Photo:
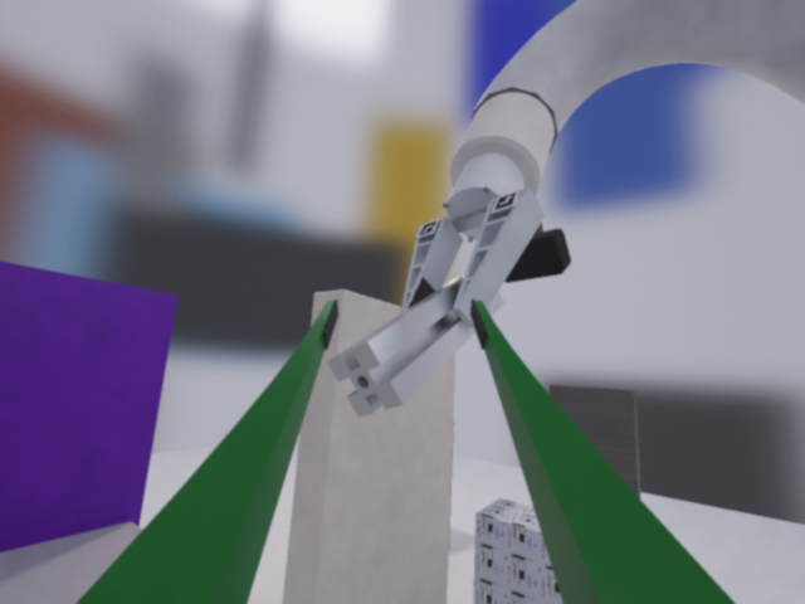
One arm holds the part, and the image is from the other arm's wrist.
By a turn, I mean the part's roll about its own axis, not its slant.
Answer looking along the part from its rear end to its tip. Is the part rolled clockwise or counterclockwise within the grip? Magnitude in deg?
Clockwise, 13°

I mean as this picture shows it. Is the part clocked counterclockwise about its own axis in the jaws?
Yes
